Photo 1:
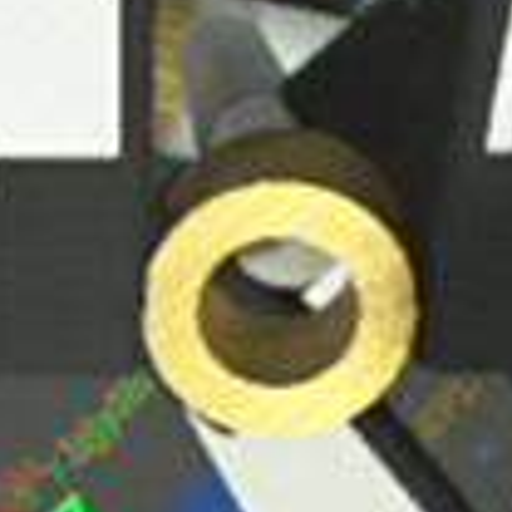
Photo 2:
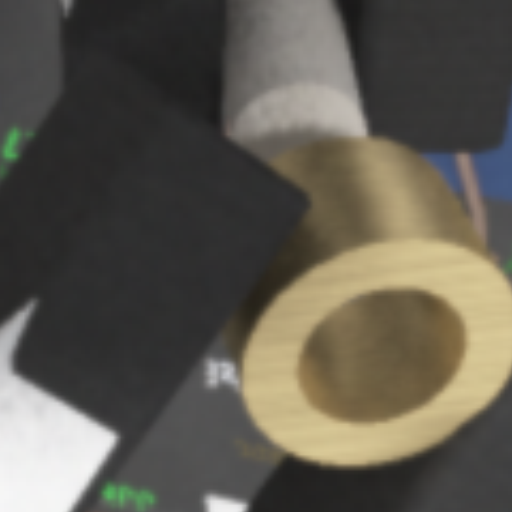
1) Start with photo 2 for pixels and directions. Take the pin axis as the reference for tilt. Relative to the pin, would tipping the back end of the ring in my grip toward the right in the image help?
No
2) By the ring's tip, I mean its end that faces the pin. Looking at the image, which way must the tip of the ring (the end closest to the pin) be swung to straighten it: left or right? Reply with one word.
right
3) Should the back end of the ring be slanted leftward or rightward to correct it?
It should be slanted leftward.
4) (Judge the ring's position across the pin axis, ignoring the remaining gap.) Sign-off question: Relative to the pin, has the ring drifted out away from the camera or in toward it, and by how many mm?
Out away from the camera, 1.3 mm
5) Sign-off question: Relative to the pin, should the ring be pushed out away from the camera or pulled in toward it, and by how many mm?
In toward the camera, 1.3 mm
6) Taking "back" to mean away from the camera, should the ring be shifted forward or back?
forward
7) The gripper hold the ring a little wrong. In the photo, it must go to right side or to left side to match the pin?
Left side
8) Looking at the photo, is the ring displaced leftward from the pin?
No
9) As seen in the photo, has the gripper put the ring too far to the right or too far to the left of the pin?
It has put it too far to the right.
